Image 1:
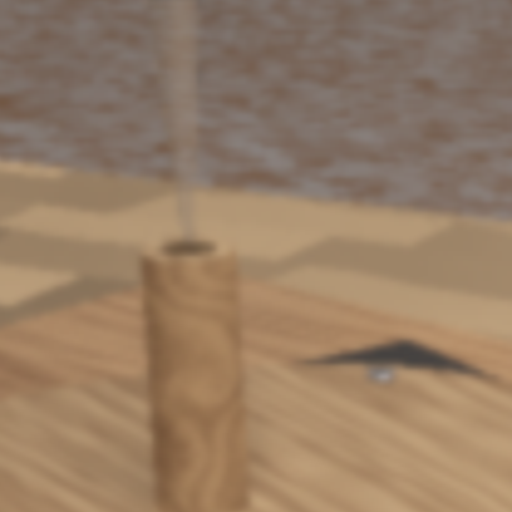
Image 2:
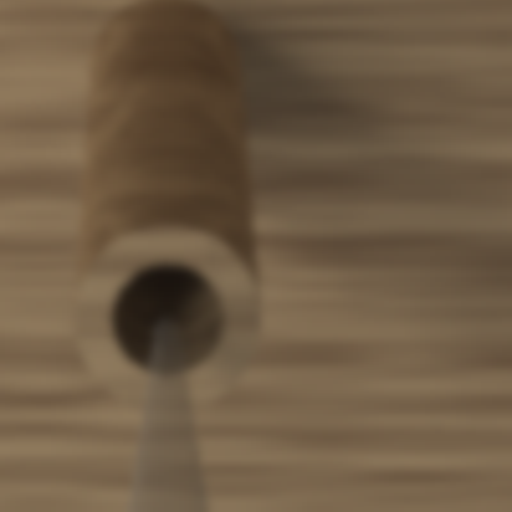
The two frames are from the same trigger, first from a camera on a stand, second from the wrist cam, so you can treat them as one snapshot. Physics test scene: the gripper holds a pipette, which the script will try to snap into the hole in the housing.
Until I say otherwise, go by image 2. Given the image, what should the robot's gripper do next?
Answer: It's lined up and straight, so push it straight in.
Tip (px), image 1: (187, 239)
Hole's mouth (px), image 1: (188, 248)
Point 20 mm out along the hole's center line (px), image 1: (180, 114)
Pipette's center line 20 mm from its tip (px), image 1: (180, 104)
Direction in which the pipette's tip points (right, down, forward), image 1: [0.03, 0.94, 0.33]
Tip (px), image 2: (167, 329)
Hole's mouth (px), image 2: (167, 318)
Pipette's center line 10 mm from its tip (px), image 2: (168, 412)
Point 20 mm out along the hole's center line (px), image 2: (169, 492)
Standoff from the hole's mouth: 1.4 mm
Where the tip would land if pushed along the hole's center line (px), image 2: (167, 319)
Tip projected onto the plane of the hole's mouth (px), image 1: (188, 248)

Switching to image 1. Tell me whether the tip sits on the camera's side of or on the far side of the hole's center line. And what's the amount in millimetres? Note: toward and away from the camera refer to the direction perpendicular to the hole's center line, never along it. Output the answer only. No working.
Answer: 0.0 mm
